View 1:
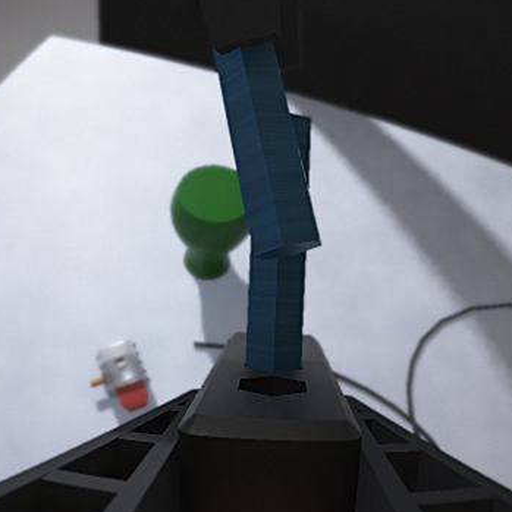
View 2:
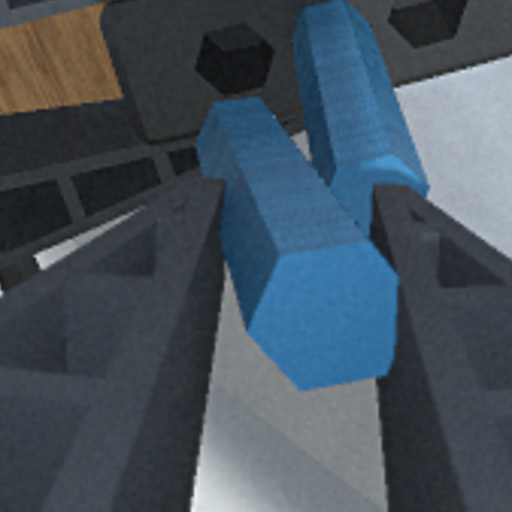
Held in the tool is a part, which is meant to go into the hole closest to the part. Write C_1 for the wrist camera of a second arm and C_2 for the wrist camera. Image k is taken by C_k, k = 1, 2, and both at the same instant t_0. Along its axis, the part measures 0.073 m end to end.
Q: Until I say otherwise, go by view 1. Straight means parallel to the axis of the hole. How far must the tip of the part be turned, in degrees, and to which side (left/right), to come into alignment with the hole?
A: 15 degrees, left

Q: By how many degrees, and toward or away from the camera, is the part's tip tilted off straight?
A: 9 degrees, toward the camera.

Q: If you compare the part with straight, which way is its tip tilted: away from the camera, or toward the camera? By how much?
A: Toward the camera, 9 degrees

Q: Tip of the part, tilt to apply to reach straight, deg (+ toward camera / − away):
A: -9°

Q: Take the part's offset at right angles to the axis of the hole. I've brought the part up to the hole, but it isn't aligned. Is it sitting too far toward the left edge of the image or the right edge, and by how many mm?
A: The right edge, 1.9 mm

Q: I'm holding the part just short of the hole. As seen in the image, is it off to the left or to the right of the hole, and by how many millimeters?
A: To the right, 1.9 mm

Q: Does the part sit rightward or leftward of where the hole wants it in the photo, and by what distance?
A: Rightward, 1.9 mm
